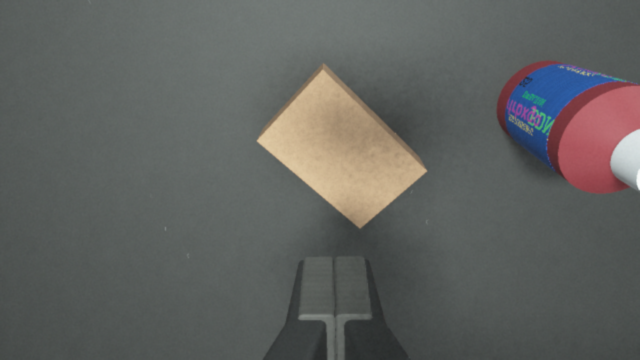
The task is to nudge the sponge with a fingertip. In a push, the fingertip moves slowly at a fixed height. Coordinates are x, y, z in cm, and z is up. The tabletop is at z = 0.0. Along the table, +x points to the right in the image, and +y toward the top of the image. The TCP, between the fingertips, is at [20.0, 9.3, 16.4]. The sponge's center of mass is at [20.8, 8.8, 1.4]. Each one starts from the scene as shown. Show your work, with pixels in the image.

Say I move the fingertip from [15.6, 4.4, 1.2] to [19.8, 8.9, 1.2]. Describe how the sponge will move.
Center of mass: [342, 149]
Path: [272, 201] to [327, 147]
Looking along the push, its line passes 0.8 cm left of the center of mass.
Pushing on the left turns it clockwise.
Answer: It slides, and turns clockwise by about 15° (seen from above).

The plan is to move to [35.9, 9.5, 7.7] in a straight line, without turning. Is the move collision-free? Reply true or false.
Path of the gripper's tip: [334, 284] to [624, 179]
Height above the table: 16.4 cm to 7.7 cm
After 14.0 cm, a finger hits the bottle at [607, 176].
Answer: false

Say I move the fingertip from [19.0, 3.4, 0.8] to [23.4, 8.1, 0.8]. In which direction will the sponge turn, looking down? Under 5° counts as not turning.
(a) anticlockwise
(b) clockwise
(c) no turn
Center of mass: [342, 149]
Path: [317, 211] to [378, 156]
Looking along the push, its line passes 2.4 cm right of the center of mass.
Pushing on the right turns it counterclockwise.
Answer: a

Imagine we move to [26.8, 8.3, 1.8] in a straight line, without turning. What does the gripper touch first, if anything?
Path of the gripper's tip: [334, 284] to [427, 159]
Height above the table: 16.4 cm to 1.8 cm
After 15.0 cm, a finger hits the sponge at [427, 171].
Answer: The sponge
